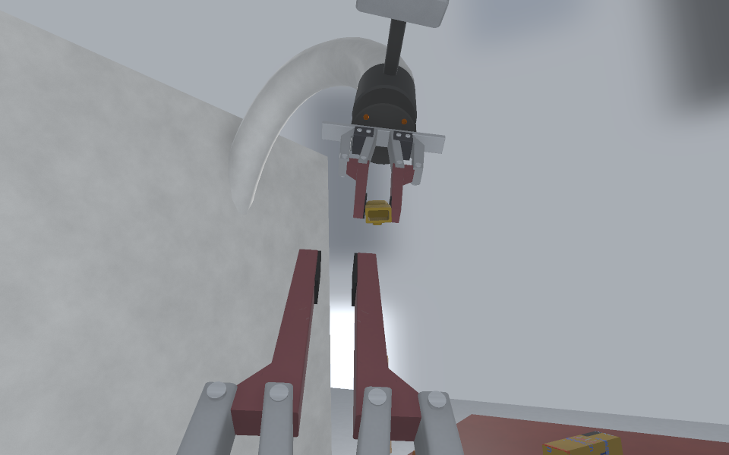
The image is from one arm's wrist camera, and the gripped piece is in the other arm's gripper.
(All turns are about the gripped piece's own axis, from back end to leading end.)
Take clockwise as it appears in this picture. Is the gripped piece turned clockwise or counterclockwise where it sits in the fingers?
counterclockwise
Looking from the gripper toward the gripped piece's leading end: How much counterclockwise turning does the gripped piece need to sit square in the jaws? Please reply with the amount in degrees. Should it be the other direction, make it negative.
8.5
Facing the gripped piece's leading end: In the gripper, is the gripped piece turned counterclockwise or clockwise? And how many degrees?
8.5 degrees counterclockwise
